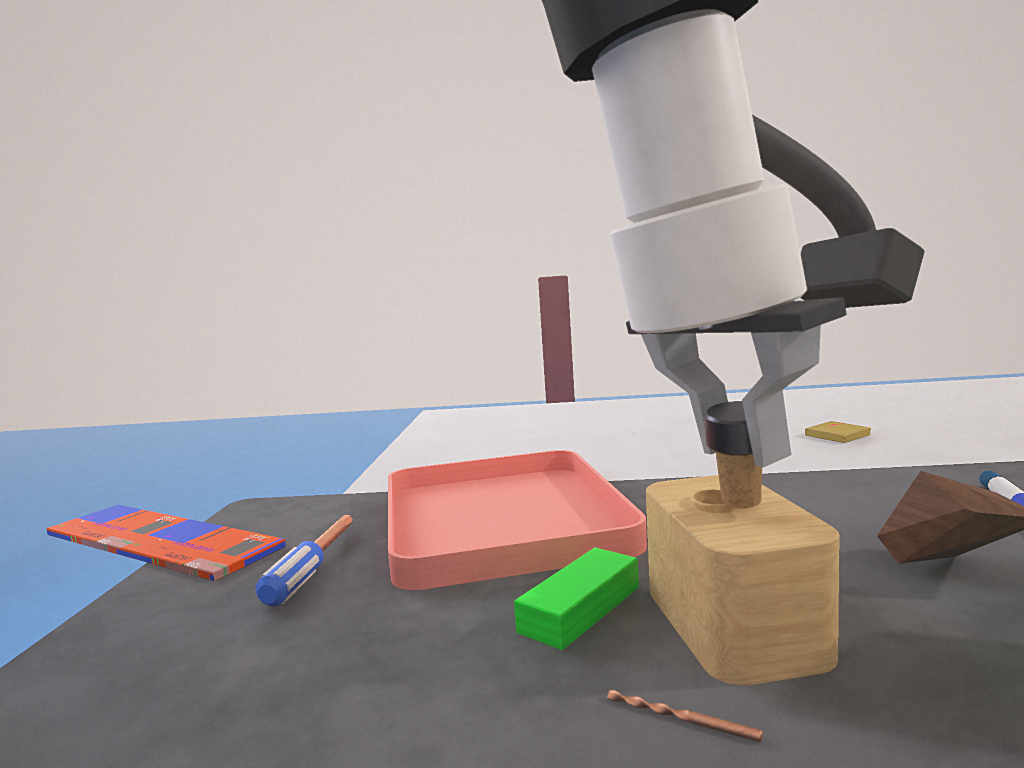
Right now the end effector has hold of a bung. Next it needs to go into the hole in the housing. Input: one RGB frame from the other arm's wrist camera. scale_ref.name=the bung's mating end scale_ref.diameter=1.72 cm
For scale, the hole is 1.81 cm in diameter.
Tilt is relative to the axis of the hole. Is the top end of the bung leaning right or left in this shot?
Left.

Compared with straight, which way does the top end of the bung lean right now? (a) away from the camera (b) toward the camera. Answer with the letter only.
b

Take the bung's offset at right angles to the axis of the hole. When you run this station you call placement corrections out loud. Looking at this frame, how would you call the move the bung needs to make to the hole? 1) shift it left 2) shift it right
1

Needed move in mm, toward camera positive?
-11 mm

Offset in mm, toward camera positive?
11 mm
